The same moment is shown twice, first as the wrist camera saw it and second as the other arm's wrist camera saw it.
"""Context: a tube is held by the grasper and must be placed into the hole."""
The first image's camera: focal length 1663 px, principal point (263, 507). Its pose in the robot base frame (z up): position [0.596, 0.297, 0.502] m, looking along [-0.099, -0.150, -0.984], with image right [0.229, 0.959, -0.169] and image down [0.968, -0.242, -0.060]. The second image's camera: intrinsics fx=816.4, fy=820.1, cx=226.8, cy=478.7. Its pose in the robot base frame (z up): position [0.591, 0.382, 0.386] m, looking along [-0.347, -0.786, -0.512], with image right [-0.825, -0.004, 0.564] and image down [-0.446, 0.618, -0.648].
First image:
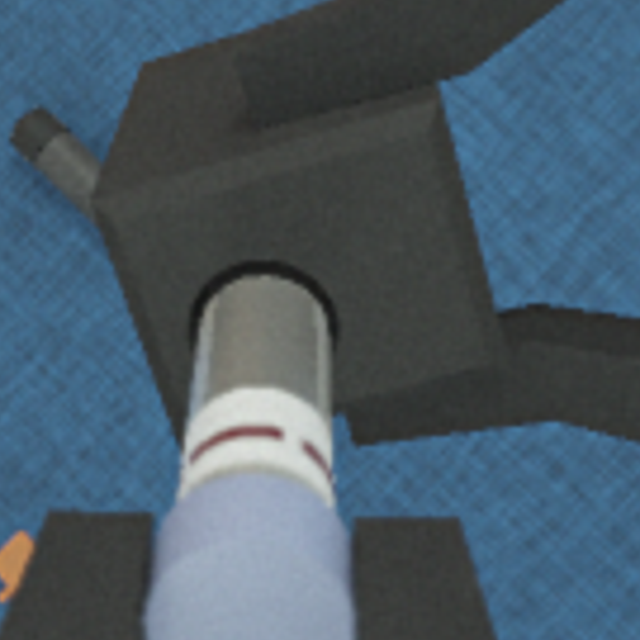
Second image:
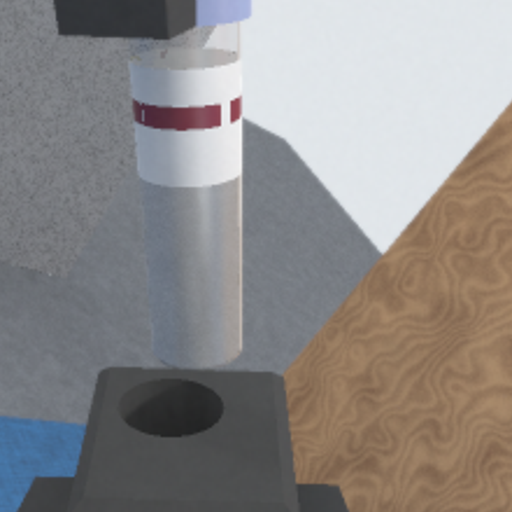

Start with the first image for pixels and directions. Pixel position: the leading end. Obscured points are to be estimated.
(264, 331)

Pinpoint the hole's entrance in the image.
(263, 331)

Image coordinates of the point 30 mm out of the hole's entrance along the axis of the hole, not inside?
(256, 450)

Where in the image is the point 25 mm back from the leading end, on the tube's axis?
(258, 449)

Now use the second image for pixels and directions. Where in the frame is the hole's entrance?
(171, 406)

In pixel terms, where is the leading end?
(197, 351)

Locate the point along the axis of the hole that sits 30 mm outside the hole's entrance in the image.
(170, 218)

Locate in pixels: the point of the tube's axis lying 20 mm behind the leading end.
(192, 216)

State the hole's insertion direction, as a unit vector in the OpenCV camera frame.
[-0.04, 0.79, 0.62]

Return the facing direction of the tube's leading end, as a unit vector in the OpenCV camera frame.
[0.02, 0.80, 0.61]

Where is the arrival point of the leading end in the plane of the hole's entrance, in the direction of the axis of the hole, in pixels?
(196, 412)

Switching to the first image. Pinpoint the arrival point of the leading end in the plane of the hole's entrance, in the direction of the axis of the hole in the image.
(266, 294)

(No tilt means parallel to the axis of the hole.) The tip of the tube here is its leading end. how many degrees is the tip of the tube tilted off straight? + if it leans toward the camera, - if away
+3°

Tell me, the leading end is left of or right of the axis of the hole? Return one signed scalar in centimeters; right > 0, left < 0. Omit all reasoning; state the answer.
0.0

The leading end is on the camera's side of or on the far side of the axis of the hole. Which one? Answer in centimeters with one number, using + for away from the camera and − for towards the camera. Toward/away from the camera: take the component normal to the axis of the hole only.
-0.4

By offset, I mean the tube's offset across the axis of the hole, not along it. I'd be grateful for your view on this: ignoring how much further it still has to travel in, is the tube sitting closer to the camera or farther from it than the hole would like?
closer

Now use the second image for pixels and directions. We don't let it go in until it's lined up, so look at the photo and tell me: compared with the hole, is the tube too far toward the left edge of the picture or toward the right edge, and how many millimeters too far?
Toward the right edge, 4 mm

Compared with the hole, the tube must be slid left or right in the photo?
Left
